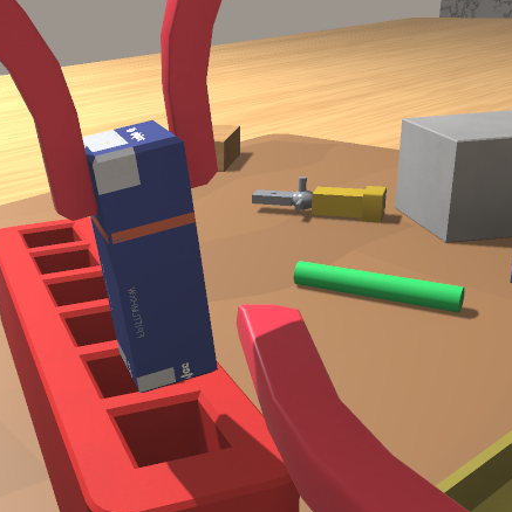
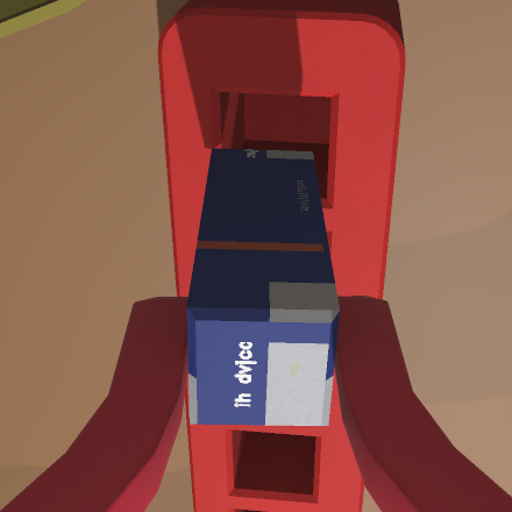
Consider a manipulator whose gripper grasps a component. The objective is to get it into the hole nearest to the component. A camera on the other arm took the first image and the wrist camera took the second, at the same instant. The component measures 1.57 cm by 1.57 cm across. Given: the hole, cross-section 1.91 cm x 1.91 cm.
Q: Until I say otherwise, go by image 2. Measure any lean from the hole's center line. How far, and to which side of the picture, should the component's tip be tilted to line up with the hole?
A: 7° to the right
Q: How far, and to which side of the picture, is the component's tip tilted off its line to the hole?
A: 7° to the left
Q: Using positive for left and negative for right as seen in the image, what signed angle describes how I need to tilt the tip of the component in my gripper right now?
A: -7°
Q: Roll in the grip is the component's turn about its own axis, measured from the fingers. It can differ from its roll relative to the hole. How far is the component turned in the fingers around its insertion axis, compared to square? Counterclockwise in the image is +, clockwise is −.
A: -2°
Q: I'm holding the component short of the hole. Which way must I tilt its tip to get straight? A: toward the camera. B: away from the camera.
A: A
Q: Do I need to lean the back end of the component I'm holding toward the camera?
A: No.
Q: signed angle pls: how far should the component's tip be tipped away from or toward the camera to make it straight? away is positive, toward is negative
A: -4°
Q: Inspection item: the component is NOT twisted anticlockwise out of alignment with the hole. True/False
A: True
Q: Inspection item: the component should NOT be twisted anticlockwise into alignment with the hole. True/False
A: False
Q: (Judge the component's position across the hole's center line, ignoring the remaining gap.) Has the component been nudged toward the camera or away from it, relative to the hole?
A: Away from it
